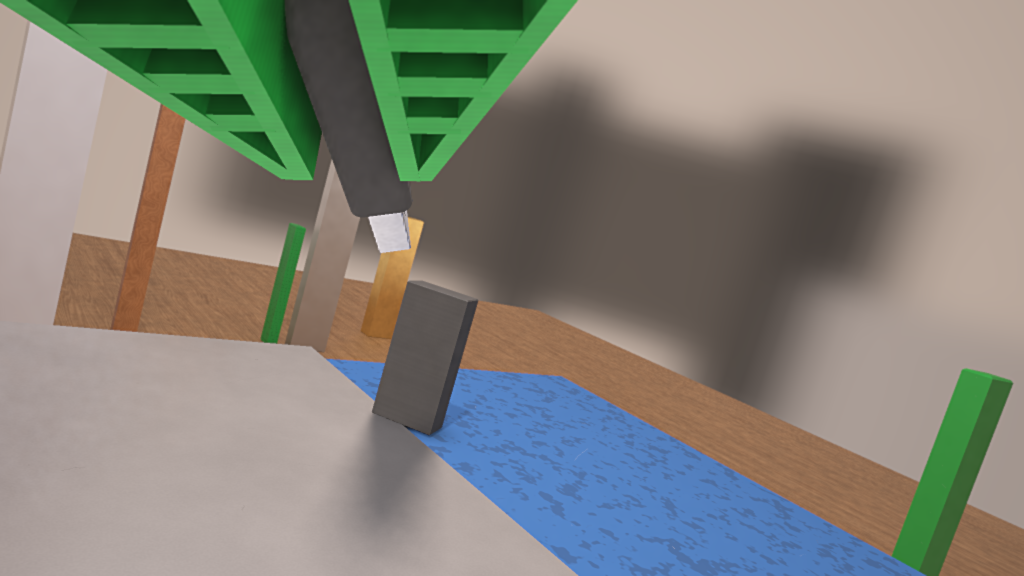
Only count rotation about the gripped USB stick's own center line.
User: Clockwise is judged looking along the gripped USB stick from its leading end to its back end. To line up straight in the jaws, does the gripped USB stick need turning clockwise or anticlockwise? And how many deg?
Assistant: 10° anticlockwise

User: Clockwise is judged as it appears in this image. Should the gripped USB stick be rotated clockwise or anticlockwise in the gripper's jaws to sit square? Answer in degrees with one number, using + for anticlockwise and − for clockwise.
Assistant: -10

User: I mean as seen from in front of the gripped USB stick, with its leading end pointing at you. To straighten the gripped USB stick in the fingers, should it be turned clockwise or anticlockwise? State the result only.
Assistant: anticlockwise

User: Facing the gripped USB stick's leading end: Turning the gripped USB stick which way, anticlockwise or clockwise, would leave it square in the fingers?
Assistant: anticlockwise
